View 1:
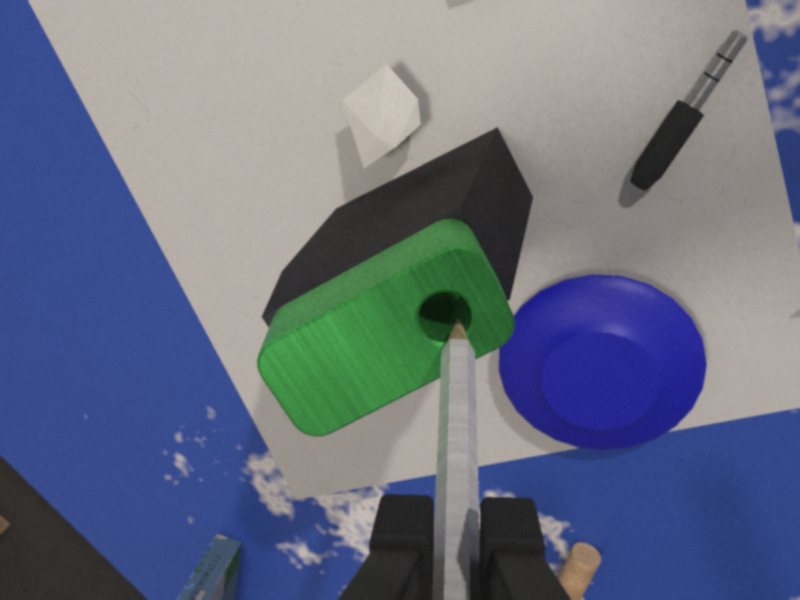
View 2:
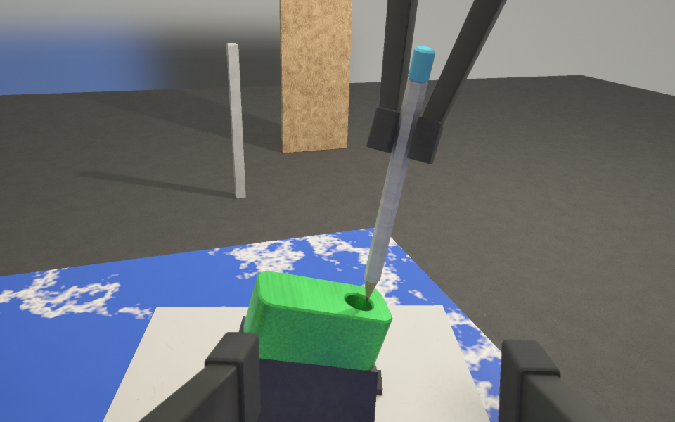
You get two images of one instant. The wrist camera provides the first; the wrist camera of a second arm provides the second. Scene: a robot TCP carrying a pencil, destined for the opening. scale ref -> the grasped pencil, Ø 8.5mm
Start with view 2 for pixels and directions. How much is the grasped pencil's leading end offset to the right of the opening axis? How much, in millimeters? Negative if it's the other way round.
3.5

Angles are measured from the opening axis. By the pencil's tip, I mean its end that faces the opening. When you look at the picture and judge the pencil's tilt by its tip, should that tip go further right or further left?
The tip should go further left.

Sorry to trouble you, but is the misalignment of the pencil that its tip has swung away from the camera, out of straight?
Yes

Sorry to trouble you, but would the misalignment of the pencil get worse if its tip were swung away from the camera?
Yes
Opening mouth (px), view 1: (445, 318)
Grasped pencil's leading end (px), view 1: (458, 320)
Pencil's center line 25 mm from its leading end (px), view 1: (458, 374)
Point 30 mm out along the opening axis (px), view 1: (453, 363)
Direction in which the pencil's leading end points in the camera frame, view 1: [0.07, -0.51, 0.86]
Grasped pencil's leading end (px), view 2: (366, 301)
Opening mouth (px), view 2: (359, 301)
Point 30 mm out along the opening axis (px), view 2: (377, 251)
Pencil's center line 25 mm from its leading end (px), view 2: (375, 262)
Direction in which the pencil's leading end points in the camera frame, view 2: [-0.15, 0.85, 0.50]
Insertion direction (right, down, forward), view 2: [-0.29, 0.89, 0.35]
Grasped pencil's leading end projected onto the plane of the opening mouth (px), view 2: (365, 304)
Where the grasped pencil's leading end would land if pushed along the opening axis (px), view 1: (458, 318)

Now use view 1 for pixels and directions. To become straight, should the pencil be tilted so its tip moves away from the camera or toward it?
It should be tilted so its tip moves away from the camera.
